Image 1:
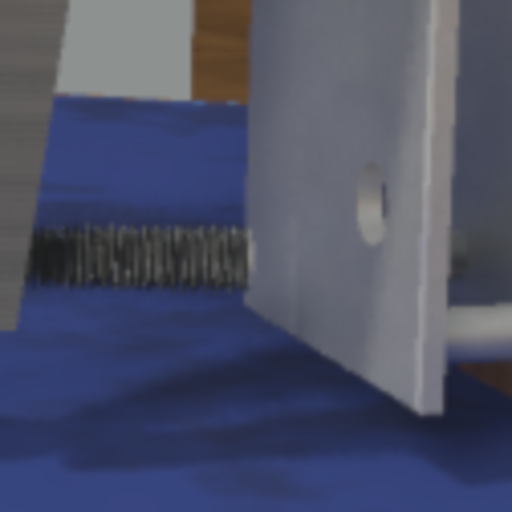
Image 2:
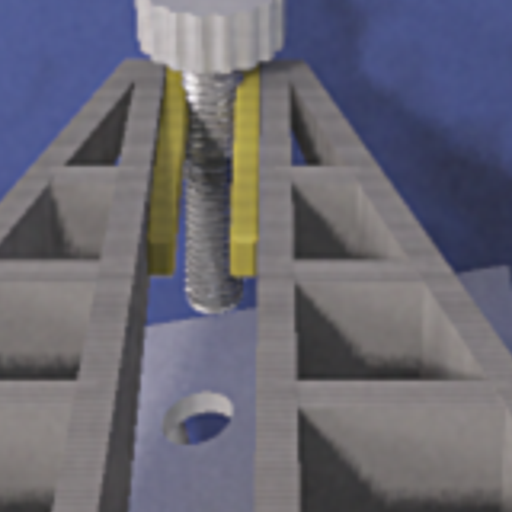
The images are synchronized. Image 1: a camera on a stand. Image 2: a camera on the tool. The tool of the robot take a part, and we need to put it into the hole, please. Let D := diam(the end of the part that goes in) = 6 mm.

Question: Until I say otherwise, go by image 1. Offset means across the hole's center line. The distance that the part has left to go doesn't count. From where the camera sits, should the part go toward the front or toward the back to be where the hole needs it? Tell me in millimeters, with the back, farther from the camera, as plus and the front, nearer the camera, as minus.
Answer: -5 mm

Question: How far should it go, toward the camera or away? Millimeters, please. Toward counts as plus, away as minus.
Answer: +5 mm

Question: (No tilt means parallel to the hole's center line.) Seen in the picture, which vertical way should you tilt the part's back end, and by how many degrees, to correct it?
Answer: Down, 2.9°

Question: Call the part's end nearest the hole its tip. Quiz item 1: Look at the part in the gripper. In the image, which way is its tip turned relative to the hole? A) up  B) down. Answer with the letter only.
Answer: B

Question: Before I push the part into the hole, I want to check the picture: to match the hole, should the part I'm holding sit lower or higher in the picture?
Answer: higher

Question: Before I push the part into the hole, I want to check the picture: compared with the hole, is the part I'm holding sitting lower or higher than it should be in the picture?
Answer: lower

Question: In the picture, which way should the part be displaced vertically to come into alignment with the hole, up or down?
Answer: Up

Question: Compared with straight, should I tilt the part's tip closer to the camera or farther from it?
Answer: Farther from the camera.
